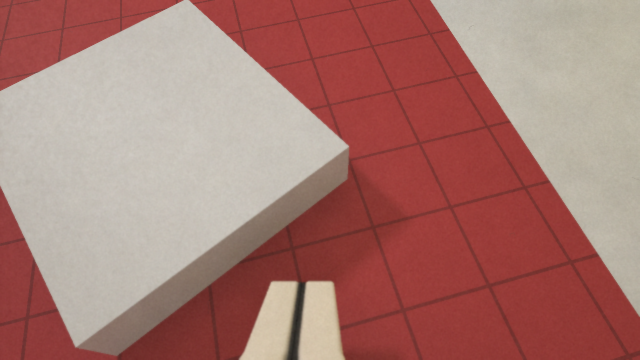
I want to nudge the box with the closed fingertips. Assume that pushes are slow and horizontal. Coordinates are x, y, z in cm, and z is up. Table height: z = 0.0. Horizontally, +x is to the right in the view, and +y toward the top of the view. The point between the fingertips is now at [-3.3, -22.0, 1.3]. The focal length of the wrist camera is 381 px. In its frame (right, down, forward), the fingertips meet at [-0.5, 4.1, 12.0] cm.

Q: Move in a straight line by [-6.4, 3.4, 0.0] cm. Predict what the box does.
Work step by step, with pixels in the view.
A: The push goes from [303, 308] to [129, 214].
In the view, it goes mostly left.
The center of mass is at [158, 144].
The push's line passes below the center of mass.
Pushing left, below the center of mass, turns it clockwise.
Answer: It slides, and turns clockwise by about 25° (seen from above).

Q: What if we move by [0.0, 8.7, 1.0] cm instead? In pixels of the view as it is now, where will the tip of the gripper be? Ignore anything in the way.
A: [306, 84]
